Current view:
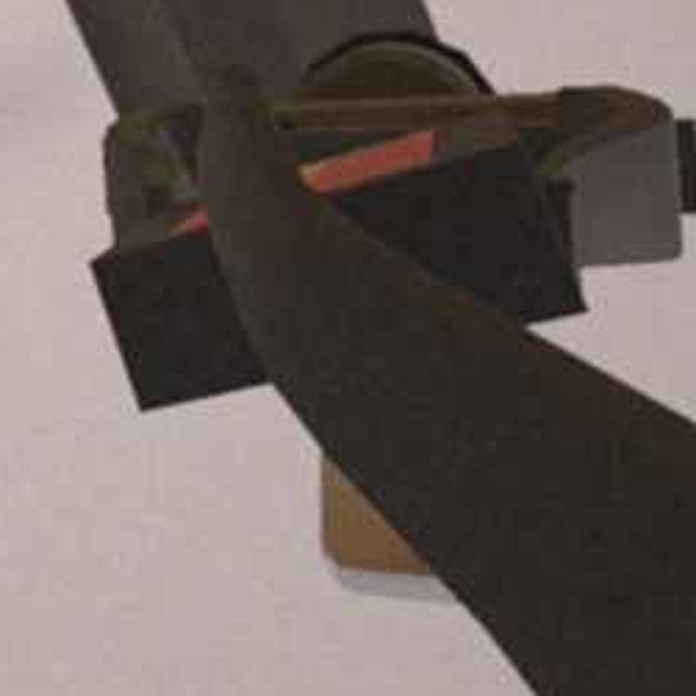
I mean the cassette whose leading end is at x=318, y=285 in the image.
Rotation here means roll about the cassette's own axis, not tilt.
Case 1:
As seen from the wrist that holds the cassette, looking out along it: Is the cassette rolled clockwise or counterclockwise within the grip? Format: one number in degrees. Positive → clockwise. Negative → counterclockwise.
16
